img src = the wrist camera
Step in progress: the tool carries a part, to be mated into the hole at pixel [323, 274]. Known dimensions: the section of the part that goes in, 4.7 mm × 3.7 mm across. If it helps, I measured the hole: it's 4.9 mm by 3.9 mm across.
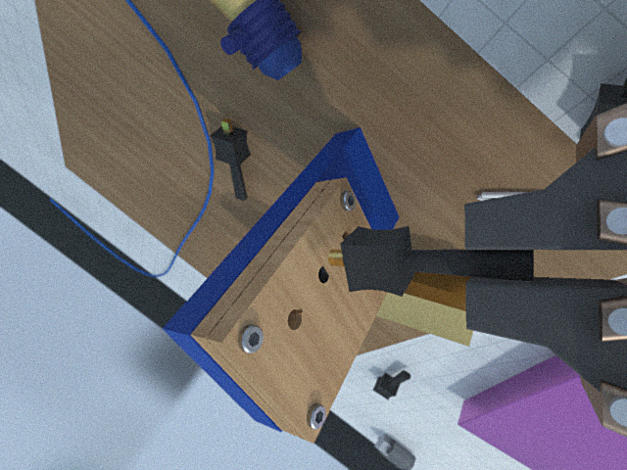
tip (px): (332, 257)
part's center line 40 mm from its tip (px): (488, 263)
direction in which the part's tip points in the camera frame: [-0.86, 0.00, 0.52]
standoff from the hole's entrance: 6.5 mm
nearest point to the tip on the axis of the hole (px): (341, 275)
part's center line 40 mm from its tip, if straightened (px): (481, 258)
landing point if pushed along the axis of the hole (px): (314, 257)
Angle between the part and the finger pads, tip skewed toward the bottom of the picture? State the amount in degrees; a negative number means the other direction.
-1
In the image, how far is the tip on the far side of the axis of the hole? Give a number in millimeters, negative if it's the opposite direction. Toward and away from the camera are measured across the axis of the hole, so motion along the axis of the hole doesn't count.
-4.5
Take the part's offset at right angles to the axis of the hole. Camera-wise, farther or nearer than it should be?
Nearer
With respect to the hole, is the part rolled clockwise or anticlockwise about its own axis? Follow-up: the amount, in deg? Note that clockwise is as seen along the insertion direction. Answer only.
clockwise, 18 degrees
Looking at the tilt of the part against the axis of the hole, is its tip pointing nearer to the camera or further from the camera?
nearer
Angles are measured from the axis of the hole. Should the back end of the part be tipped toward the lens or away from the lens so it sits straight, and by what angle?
Toward the lens, 10°
